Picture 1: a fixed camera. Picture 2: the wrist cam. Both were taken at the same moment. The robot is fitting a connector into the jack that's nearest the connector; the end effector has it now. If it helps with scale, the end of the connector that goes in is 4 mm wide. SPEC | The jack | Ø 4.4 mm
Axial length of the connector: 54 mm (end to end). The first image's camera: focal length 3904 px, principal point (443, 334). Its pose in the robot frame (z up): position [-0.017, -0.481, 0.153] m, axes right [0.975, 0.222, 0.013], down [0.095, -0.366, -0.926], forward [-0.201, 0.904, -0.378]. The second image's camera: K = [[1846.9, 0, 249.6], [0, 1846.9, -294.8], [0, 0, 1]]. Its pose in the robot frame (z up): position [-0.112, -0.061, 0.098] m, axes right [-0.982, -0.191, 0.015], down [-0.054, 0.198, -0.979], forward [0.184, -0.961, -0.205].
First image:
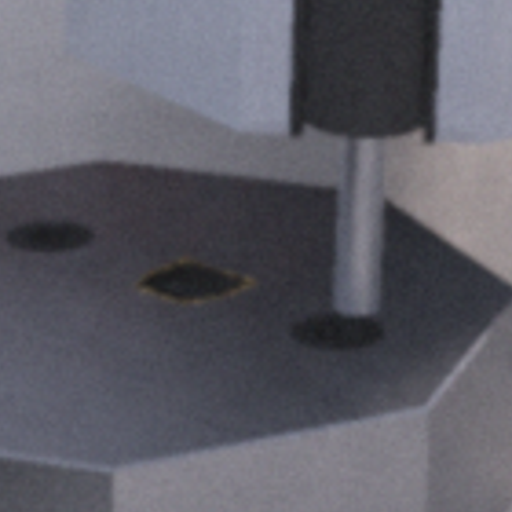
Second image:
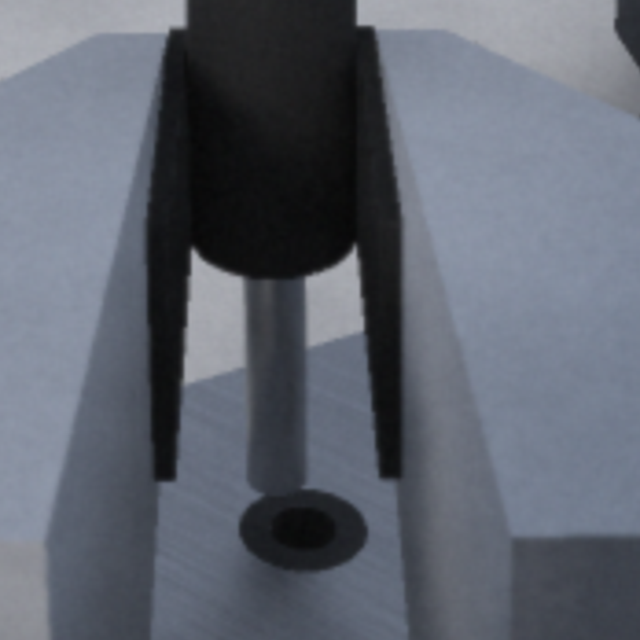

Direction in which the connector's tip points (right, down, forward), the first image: [-0.04, 0.94, 0.35]
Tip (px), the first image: (356, 313)
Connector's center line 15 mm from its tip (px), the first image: (362, 153)
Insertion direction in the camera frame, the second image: [-0.02, 0.98, 0.21]
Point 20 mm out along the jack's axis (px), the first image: (338, 120)
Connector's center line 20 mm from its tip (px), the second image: (273, 207)
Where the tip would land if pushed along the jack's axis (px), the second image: (276, 516)
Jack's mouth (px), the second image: (303, 529)
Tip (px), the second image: (277, 484)
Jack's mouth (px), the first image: (337, 332)
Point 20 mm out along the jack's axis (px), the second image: (309, 246)
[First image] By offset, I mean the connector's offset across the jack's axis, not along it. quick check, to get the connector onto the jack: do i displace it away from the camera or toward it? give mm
away from the camera, 1.3 mm
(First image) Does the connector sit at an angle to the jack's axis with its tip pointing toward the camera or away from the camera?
Toward
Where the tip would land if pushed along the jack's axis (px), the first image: (356, 338)
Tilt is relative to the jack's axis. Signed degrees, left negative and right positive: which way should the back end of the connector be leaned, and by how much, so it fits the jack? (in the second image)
+2°
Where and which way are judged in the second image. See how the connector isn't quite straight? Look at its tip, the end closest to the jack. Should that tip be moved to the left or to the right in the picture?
Left
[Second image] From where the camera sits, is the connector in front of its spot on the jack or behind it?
behind
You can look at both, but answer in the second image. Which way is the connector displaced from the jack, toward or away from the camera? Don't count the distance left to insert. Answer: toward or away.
away
